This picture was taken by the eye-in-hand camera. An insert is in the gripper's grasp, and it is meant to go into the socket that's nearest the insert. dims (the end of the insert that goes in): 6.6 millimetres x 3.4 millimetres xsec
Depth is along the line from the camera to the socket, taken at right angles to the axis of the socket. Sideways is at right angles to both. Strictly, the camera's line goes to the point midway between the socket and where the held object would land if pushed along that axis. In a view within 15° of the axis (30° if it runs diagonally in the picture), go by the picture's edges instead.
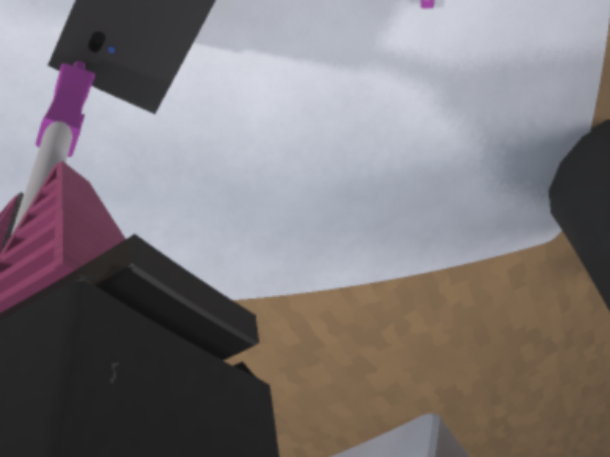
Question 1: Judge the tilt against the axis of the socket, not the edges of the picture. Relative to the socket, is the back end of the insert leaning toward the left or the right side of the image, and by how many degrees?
Toward the right side, 4.6 degrees

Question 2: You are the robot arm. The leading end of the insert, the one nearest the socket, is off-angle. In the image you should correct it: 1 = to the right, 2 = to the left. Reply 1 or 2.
1

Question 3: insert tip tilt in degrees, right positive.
-4.6

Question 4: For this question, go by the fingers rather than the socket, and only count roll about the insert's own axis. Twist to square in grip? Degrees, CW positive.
+27.8°

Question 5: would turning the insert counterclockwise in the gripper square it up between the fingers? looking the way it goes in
no

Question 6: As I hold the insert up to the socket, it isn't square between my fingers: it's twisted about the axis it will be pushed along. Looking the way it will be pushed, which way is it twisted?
Counterclockwise

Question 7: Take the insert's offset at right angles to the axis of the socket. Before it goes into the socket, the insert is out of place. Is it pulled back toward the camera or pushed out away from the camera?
Pushed out

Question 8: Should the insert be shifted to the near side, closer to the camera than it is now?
Yes

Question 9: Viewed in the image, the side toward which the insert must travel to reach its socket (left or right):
Right

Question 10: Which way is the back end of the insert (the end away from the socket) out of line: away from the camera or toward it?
Away from the camera

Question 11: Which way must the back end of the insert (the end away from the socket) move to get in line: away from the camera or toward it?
Toward it

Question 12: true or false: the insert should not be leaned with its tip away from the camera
false
